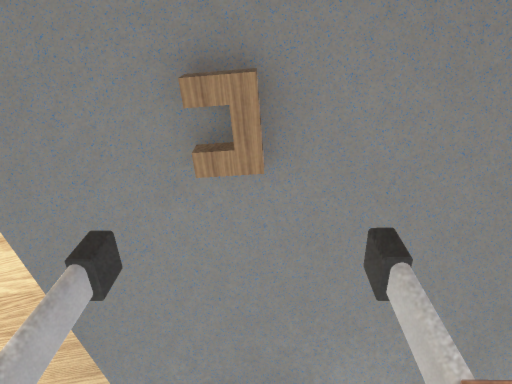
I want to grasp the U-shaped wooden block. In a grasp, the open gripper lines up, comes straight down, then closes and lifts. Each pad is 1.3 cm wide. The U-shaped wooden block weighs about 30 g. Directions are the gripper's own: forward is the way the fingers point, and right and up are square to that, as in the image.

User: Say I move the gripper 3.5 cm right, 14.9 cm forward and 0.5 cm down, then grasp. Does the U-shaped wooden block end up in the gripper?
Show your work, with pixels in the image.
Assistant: Open fingertips: (249, 129) and (360, 127)
Their height above the table: 1.0 cm
Way in: a finger hits the U-shaped wooden block at (246, 123).
Answer: No
